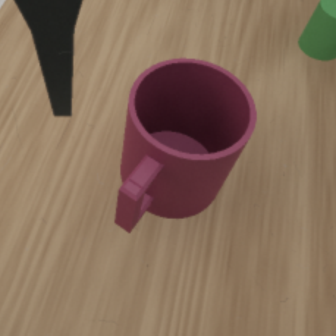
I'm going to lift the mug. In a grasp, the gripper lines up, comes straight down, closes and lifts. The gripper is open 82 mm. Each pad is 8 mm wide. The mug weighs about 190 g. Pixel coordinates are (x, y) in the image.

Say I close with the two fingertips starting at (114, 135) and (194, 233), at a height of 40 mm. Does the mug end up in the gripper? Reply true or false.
true
